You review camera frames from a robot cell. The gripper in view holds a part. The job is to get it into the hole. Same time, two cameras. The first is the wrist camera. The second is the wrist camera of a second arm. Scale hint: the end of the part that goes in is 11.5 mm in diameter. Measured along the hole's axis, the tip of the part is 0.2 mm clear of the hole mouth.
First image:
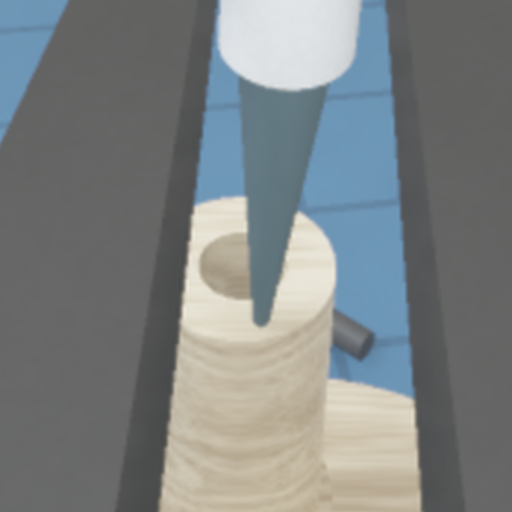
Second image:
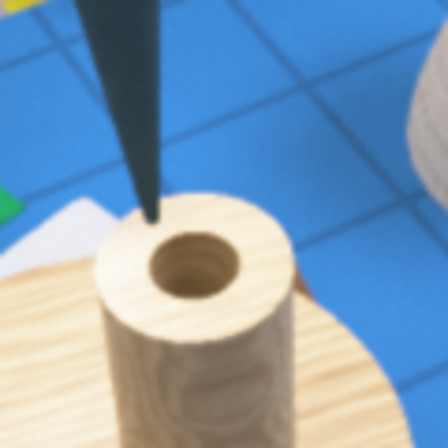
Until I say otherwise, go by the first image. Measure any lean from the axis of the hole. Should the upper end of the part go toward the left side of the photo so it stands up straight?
Yes

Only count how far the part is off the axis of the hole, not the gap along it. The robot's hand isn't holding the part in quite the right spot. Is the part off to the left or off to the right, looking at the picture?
It's off to the right.

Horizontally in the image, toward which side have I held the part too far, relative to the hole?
The right.

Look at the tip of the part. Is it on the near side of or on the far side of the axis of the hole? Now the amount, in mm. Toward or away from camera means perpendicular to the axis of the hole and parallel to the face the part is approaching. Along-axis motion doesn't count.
9 mm to the near side

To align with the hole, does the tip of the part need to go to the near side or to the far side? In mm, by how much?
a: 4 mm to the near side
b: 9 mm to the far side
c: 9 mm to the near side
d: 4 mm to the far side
b

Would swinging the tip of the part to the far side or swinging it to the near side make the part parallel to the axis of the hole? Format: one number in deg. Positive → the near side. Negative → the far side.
+2

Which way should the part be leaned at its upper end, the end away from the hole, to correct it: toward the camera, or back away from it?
Back away from it
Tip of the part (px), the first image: [261, 320]
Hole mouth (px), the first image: [242, 265]
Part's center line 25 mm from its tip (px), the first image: [274, 175]
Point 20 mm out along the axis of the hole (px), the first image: [246, 149]
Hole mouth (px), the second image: [194, 265]
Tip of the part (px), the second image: [152, 219]
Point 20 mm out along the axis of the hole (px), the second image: [185, 154]
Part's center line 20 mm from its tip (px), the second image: [134, 106]
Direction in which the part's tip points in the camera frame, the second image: [0.11, 0.67, 0.74]
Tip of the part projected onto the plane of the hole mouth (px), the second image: [152, 220]
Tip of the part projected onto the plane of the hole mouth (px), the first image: [261, 321]

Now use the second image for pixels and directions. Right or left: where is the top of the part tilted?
left

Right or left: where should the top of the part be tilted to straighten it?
right

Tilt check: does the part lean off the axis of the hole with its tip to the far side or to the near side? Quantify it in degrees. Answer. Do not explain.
1° to the near side

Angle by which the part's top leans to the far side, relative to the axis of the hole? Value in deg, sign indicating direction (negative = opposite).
+1
